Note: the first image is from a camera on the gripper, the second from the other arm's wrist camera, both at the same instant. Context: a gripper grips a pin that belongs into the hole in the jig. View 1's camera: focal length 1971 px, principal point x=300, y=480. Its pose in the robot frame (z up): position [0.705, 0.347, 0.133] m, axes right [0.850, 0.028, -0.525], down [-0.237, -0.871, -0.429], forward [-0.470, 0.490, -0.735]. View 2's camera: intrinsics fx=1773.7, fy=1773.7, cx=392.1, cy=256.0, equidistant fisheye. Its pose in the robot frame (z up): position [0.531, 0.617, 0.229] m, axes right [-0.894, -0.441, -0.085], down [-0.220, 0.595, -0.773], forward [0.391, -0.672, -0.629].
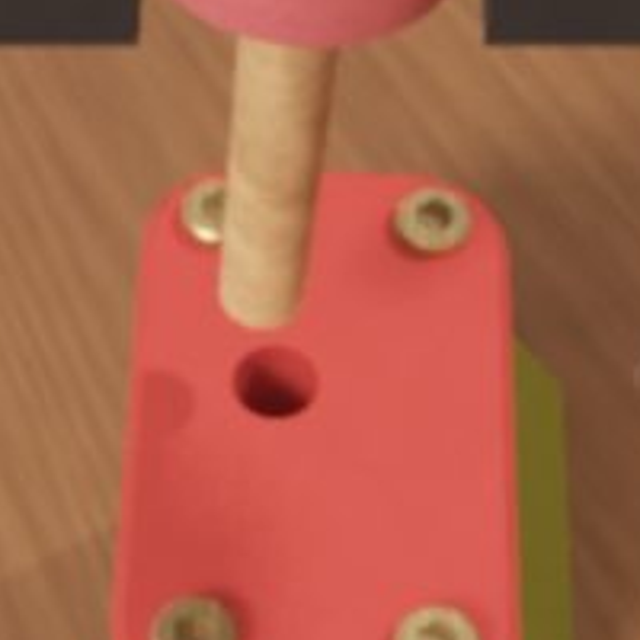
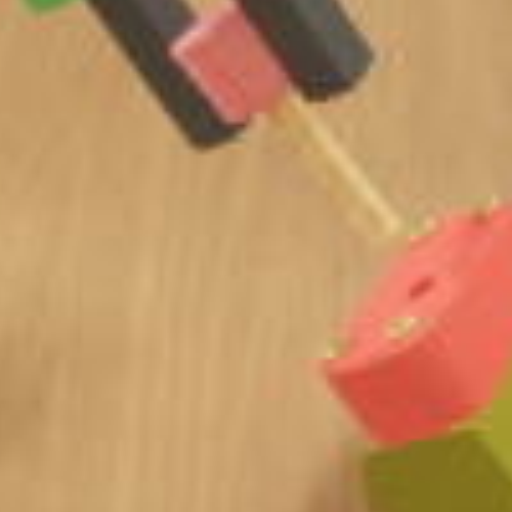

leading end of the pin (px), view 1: x=262, y=293
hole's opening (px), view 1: x=275, y=382
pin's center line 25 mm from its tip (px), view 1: x=292, y=12
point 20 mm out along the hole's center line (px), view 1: x=282, y=202
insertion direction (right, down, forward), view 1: [-0.03, 0.49, 0.87]
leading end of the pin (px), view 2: x=388, y=235
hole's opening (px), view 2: x=420, y=288
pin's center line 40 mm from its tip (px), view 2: x=236, y=48
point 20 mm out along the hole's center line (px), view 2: x=351, y=195
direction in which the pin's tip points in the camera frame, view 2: [0.61, 0.74, 0.29]
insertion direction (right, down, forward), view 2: [0.56, 0.77, 0.31]
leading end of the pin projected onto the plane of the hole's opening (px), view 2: x=425, y=285
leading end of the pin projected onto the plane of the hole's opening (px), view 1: x=260, y=385
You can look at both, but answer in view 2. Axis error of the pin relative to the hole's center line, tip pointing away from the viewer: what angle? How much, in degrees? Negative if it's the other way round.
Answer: -1
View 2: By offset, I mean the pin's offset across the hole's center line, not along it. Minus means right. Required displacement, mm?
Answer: 1 mm
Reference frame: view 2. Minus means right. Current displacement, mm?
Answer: -1 mm
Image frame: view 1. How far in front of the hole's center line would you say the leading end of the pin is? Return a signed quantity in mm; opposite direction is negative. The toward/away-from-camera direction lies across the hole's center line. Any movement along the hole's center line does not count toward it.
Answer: 0
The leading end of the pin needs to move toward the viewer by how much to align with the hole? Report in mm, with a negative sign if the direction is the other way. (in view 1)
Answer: 0
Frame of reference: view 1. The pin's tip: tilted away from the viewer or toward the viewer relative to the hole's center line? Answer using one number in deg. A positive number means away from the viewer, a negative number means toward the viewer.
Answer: -1
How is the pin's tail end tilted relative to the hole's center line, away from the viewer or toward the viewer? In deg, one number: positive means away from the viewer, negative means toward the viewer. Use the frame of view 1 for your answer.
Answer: 1
